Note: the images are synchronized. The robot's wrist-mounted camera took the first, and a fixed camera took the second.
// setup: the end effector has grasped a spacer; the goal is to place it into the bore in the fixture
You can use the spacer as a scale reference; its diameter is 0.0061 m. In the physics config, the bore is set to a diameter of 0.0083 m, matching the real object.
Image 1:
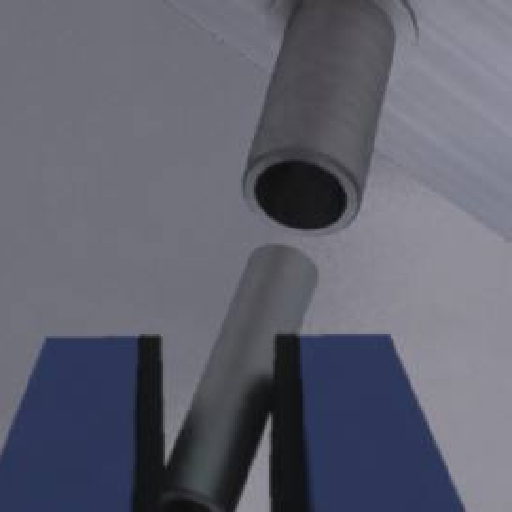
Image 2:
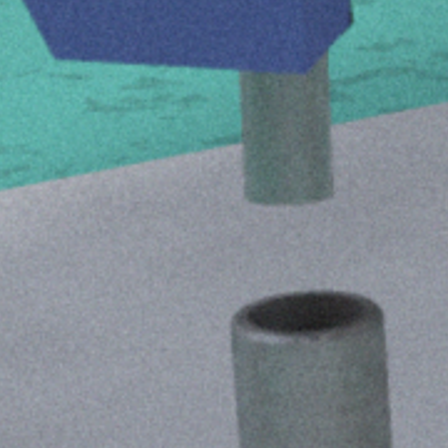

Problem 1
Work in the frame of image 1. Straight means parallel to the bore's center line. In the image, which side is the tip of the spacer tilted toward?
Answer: Right
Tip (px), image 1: (283, 269)
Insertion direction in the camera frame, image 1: [0.18, -0.67, 0.72]
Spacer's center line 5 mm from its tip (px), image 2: (286, 124)
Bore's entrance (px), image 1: (300, 196)

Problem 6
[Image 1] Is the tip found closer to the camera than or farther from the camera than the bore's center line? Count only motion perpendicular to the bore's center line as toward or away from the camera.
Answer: Farther

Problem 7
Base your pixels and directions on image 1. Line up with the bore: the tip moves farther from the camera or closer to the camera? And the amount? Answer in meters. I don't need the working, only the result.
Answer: Closer, 0.001 m
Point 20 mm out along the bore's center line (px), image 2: (286, 33)
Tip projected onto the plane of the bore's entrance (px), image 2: (297, 312)
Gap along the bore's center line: 0.008 m
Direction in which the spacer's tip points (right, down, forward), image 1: [0.27, -0.66, 0.70]
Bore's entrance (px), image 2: (306, 312)
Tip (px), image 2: (288, 196)
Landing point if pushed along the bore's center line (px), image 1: (300, 201)
